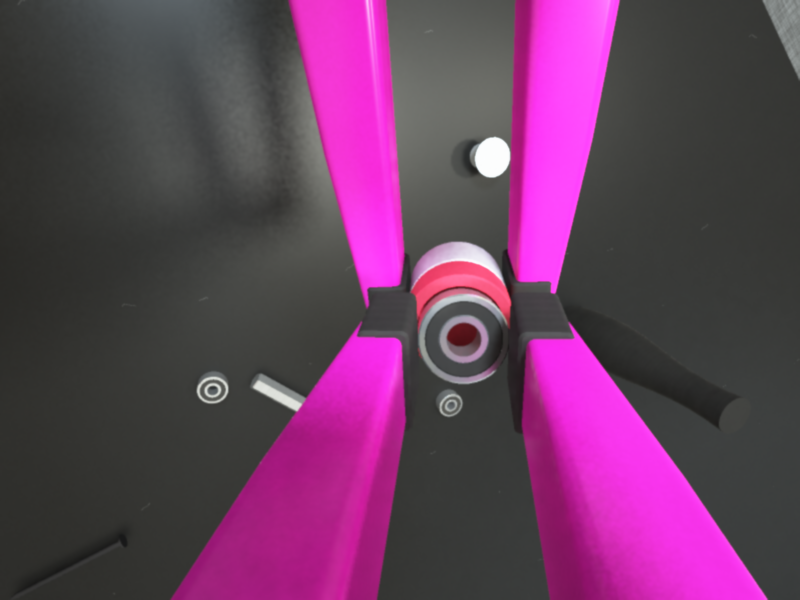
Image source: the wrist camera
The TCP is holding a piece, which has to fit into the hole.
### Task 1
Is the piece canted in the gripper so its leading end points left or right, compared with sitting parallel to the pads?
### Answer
Left
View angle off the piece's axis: 13°
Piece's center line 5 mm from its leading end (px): [462, 336]
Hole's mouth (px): [460, 326]
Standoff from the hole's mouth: 2 mm
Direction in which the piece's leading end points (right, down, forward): [0.03, -0.15, 0.99]
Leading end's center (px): [460, 330]
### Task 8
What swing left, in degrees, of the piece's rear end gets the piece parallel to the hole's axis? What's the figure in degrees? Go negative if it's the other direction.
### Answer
3
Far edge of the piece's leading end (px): [465, 371]
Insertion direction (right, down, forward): [0.06, -0.40, 0.92]
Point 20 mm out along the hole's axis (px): [465, 375]
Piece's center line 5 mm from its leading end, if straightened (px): [461, 342]
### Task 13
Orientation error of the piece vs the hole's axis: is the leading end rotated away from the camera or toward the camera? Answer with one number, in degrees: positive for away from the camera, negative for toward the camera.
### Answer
14
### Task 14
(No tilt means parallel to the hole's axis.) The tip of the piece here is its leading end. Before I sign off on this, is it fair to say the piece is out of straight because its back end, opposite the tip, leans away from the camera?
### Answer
No
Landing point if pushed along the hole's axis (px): [460, 325]
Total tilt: 15°
